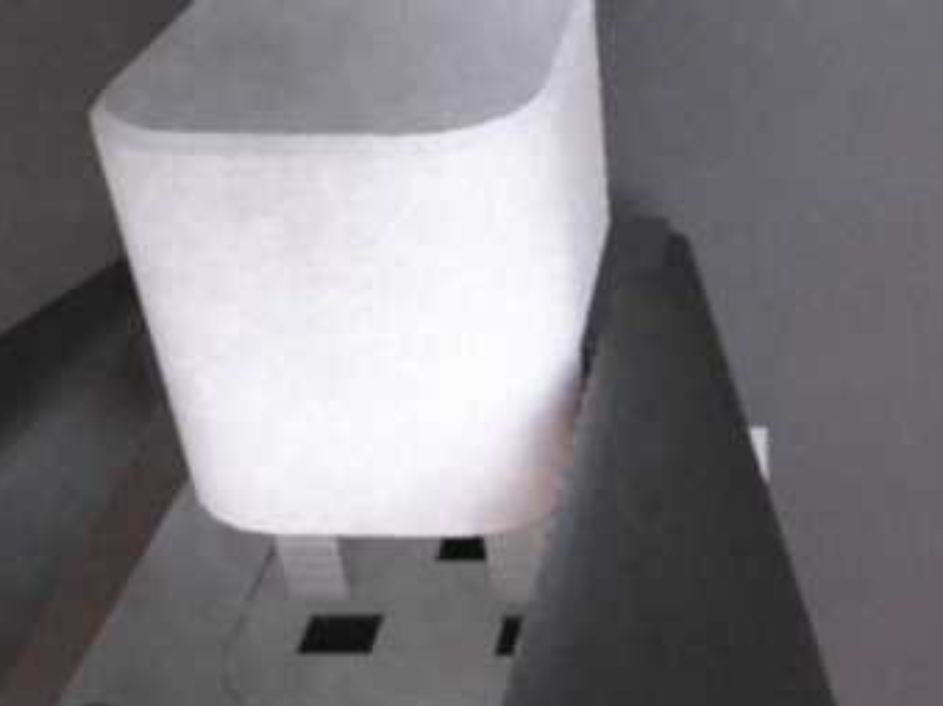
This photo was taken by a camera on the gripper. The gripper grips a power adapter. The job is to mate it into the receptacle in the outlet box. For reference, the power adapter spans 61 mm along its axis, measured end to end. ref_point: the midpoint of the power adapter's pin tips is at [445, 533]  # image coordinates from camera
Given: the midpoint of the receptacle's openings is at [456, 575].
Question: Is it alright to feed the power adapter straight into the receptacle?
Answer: Yes. It's lined up and straight, so push it straight in.
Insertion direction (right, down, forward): [-0.01, 0.85, 0.53]
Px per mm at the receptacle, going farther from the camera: 5.8
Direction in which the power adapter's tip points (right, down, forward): [-0.01, 0.85, 0.53]
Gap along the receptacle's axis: 6.5 mm
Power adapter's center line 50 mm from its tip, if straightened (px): [381, 145]
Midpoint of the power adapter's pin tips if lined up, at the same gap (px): [449, 534]
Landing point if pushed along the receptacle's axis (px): [452, 574]
